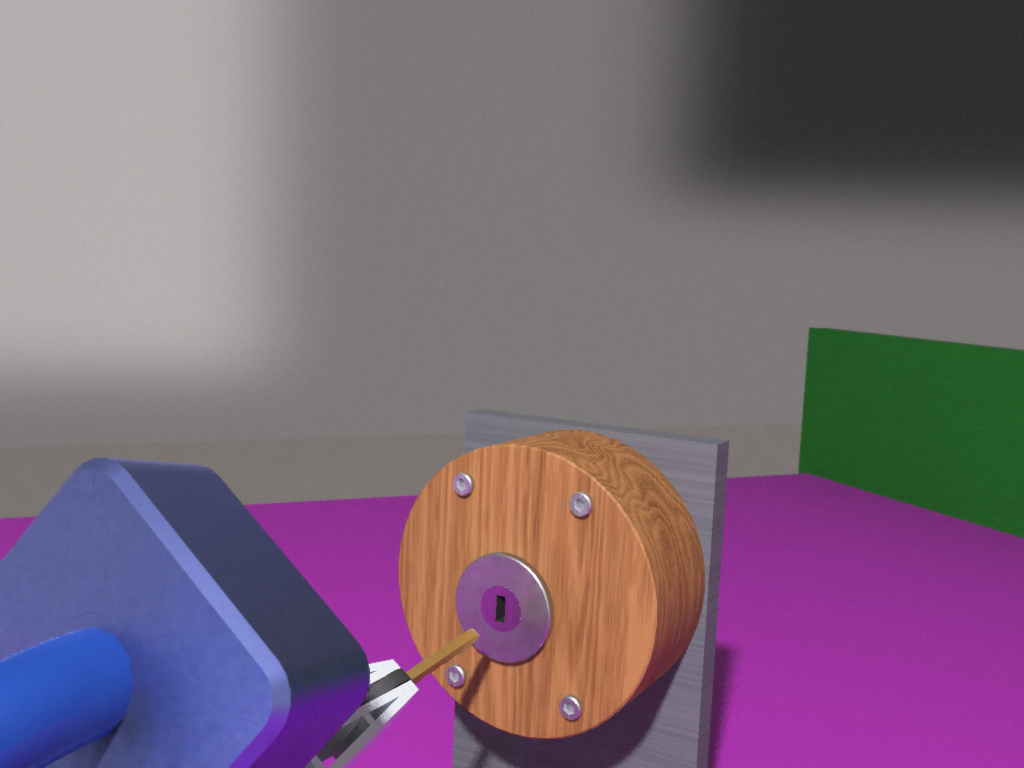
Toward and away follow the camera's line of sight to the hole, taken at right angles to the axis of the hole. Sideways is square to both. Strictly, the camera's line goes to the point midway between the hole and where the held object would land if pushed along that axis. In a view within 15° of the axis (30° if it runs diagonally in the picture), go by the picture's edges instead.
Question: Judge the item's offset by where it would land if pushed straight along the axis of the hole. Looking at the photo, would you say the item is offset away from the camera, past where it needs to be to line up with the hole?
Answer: Yes
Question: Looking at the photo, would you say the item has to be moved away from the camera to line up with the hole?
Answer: No
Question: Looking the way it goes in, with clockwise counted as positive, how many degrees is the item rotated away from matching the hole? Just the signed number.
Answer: +36
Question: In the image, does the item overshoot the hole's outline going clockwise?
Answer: Yes.
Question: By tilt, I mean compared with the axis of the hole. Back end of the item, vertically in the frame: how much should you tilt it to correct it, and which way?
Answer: 5°, up
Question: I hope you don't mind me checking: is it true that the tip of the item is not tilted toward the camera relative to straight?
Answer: No
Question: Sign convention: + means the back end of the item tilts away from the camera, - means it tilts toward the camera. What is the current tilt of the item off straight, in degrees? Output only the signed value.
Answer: +9
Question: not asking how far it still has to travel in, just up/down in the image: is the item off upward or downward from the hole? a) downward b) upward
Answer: a
